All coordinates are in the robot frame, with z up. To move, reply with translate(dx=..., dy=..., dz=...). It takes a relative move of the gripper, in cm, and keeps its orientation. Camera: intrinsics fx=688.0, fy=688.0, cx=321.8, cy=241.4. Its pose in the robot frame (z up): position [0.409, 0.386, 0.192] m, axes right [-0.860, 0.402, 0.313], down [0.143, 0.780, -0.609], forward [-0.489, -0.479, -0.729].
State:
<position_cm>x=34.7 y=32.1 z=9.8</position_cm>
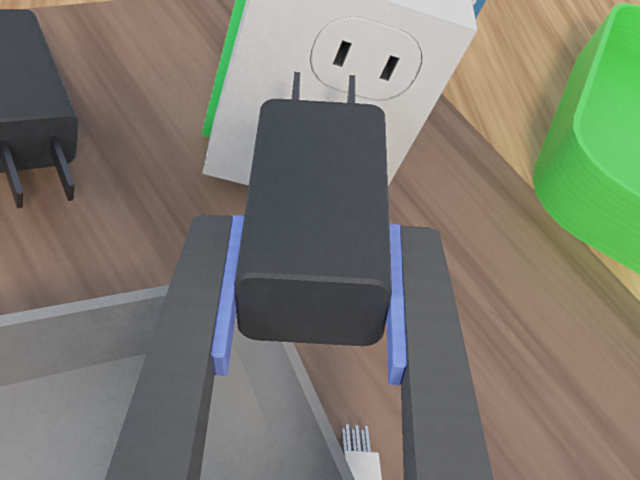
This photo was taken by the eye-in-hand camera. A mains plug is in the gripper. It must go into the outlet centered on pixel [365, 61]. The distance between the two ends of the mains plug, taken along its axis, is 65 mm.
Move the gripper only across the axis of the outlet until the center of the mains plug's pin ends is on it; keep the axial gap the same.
translate(dx=-0.9, dy=0.5, dz=0.0)
